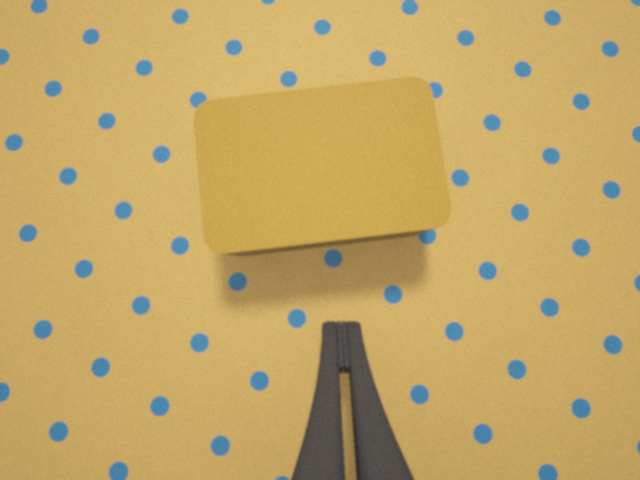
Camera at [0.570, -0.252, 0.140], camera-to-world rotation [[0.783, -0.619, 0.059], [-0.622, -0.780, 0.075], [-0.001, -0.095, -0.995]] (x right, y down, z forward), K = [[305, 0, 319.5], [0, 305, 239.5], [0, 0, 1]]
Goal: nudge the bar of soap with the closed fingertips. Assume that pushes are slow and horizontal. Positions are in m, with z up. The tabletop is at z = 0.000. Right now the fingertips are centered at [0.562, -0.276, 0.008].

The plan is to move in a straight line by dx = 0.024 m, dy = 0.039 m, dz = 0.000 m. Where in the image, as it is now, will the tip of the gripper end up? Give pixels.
[327, 217]

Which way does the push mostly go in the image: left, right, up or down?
up

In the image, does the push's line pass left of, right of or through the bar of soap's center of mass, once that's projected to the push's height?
Through it

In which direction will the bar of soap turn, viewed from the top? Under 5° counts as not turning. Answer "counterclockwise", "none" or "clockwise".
none
